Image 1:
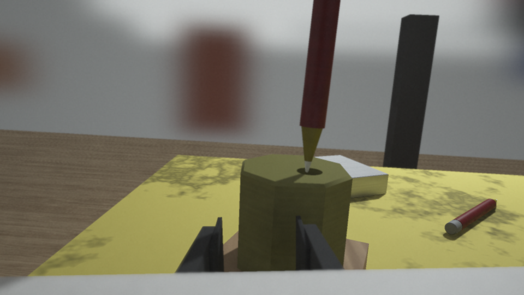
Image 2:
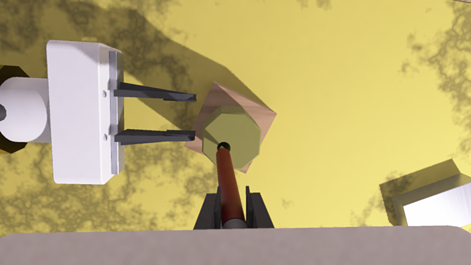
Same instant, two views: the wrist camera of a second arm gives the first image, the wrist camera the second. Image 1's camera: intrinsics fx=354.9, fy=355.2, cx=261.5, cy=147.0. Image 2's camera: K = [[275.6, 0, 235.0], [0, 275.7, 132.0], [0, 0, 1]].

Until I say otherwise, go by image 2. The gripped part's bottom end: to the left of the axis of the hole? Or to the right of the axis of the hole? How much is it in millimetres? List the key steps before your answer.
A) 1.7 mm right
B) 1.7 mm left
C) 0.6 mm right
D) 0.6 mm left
Leading end at [221, 146], hole at [223, 148]
Gap along the axis ≈ 0.2 mm
Pushed straight in, it lands at [221, 146]
Its miss has a component of 2.0 px to the left
Scale that way ≈ 1.21 px/mm
Offset = 2.0 / 1.21 = 1.7 mm
Final answer: B
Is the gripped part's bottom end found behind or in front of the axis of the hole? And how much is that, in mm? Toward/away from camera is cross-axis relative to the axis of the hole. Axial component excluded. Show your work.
Image 2: leading end at [221, 146], hole at [223, 148]
Image 1: leading end at [306, 171], hole at [309, 171]
Let g be the gap along the axis, d the offset away from image 2's camera, and s the offset to the right in image 2
s ≈ -1.6 mm
In image 2 it looks -1.4 mm out along the axis: 0.27 g + 0.96 d + 0.01 s = -1.4
In image 1 it looks -0.3 mm out along the axis: 0.96 g + 0.06 d + 0.27 s = -0.3
Solving: g = 0.2 mm, d = -1.5 mm
Final answer: 1.5 mm in front
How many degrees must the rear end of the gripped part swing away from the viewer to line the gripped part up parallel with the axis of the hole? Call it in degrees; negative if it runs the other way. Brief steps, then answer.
Leading end at [221, 146]
50 mm back along its center line: [225, 171]
If it were straight, that would be at [221, 167]
The difference has a component of 3.6 px away from the viewer
At about 1.46 px/mm, that's 3.6 / 1.46 = 2.5 mm
Its rear end leans asin(2.5 / 50) = 3° that way, so its leading end points toward the viewer
Final answer: -3
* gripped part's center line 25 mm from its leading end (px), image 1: [313, 114]
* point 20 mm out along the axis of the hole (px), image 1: [313, 126]
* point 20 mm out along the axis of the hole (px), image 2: [223, 155]
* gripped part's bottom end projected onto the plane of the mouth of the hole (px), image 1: [306, 172]
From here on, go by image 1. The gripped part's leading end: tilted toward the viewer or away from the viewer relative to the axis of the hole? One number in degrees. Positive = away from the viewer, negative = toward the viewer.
-3
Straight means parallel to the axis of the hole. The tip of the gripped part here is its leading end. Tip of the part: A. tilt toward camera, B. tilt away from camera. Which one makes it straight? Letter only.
B
